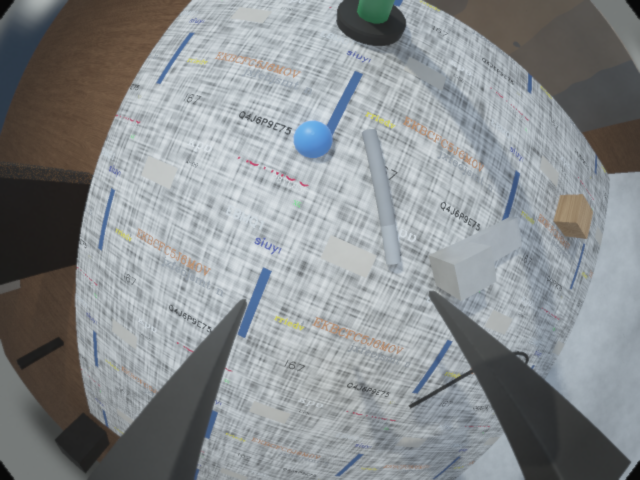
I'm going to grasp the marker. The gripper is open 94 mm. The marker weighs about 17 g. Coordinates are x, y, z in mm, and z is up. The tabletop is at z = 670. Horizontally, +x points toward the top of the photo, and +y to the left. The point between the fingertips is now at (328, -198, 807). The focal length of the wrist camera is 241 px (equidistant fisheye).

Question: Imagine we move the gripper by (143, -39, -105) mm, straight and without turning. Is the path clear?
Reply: Yes

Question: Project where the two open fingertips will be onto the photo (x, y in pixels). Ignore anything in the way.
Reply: (320, 110) and (414, 114)

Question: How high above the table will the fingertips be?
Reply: 33 mm
